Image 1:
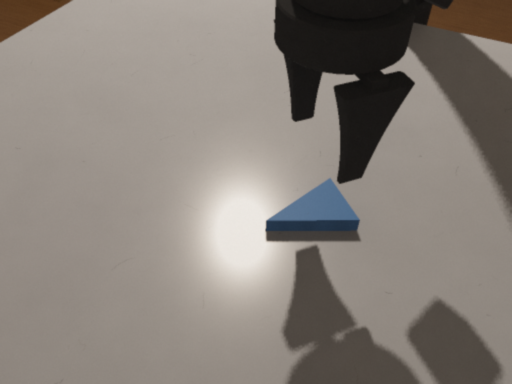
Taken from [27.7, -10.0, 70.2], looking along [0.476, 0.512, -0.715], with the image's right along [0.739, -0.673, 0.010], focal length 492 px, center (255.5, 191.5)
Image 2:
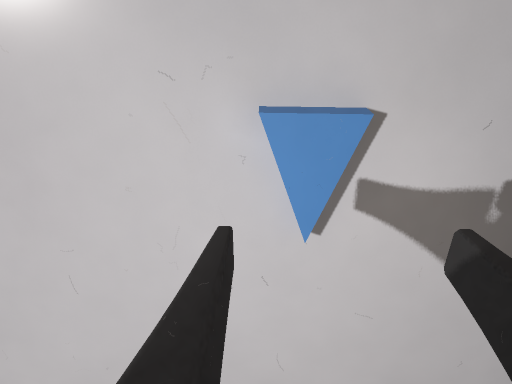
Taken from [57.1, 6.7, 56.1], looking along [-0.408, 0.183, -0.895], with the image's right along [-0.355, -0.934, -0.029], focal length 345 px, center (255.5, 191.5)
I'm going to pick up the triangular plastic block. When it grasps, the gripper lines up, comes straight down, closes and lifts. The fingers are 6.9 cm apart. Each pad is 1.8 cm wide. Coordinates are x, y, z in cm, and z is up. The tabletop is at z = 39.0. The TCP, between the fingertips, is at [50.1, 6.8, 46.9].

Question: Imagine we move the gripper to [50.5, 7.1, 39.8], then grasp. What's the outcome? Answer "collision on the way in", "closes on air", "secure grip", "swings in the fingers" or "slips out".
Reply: secure grip

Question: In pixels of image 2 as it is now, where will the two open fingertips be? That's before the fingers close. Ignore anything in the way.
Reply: [237, 158] and [375, 159]

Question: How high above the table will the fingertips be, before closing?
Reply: 0.8 cm
